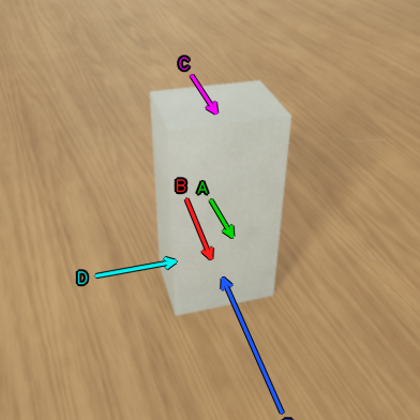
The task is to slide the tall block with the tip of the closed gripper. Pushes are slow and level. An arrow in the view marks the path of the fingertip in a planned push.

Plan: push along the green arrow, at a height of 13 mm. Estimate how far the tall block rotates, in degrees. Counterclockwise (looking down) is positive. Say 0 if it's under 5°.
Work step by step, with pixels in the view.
The push goes from (211, 200) to (232, 236).
In the view, it goes mostly down.
The center of mass is at (216, 201). Projected to the push's height, it's at (215, 251).
The push's line passes right of the center of mass.
Pushing down, right of the center of mass, turns it clockwise.
Answer: -14
